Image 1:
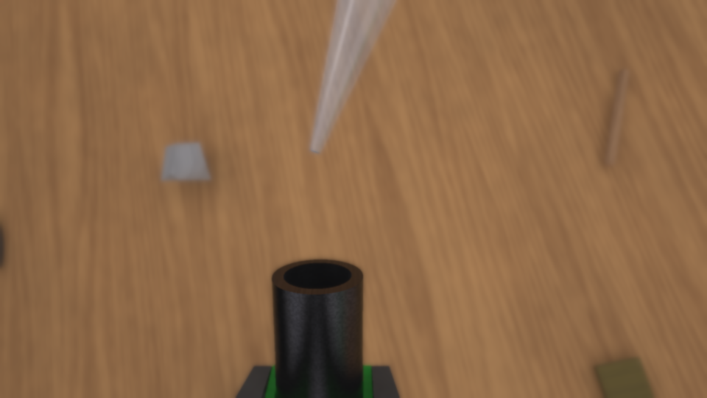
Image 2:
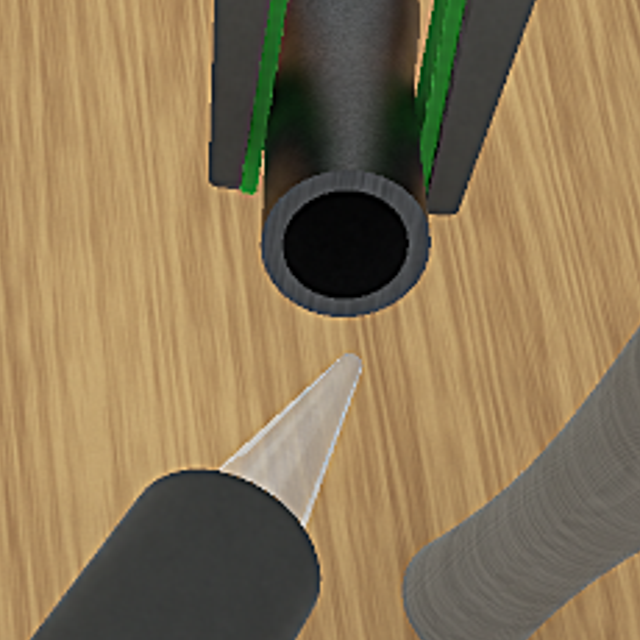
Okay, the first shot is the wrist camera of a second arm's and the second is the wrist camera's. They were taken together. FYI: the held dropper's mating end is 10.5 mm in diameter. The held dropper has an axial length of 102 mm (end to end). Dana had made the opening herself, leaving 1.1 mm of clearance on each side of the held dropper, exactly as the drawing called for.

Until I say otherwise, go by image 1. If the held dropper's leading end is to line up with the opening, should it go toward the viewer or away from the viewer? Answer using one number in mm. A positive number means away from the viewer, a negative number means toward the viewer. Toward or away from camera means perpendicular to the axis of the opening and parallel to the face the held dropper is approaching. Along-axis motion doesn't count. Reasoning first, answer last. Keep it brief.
Image 1: tip at (314, 151), opening at (317, 275)
Image 2: tip at (351, 363), opening at (345, 245)
Let g be the gap along the axis, d the offset away from image 1's camera, and s the offset to the right in image 1
s ≈ -0.1 mm
In image 1 it looks 21.2 mm out along the axis: 0.92 g + 0.38 d = 21.2
In image 2 it looks 10.8 mm out along the axis: 0.48 g + 0.87 d - 0.11 s = 10.8
Solving: g = 23.2 mm, d = -0.4 mm
Answer: 0.4

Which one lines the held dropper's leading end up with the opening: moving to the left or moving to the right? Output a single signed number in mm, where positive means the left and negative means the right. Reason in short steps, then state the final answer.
Tip at (314, 151), opening at (317, 275)
Gap along the axis ≈ 23.0 mm
Pushed straight in, it lands at (317, 275)
Its miss has a component of 0.7 px to the left
Scale that way ≈ 5.41 px/mm
Offset = 0.7 / 5.41 = 0.1 mm
Answer: -0.1

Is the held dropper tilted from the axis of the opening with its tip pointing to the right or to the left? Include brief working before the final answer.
Tip at (314, 151)
20 mm back along its center line: (352, 38)
If it were straight, that would be at (312, 30)
The difference has a component of 40.2 px to the right
At about 6.06 px/mm, that's 40.2 / 6.06 = 6.6 mm
Its tail end leans asin(6.6 / 20) = 19° that way, so its tip points to the left
Answer: left
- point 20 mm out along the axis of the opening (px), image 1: (315, 168)
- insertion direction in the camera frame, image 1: [0.00, 0.97, 0.24]
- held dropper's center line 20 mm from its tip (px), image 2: (276, 476)
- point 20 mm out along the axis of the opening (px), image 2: (349, 349)
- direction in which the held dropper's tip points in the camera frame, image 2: [0.46, -0.47, 0.75]
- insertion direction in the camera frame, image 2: [0.13, -0.53, 0.84]
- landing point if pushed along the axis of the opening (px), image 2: (346, 242)

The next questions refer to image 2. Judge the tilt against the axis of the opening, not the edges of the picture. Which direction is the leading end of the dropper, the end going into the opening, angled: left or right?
right
